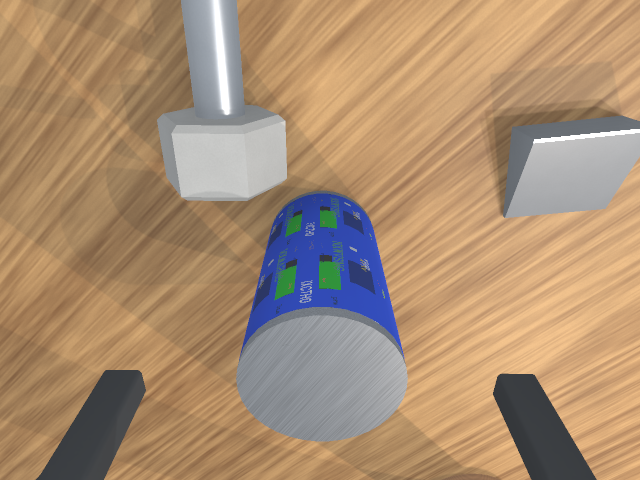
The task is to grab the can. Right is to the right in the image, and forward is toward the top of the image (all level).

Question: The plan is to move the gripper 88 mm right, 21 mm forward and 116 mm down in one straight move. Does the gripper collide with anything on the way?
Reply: No

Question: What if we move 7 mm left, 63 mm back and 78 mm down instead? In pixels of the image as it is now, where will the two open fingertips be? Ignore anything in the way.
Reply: [218, 354] and [393, 356]

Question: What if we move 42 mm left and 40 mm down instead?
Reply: [56, 283] and [312, 285]

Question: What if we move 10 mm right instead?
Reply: [188, 381] and [537, 385]
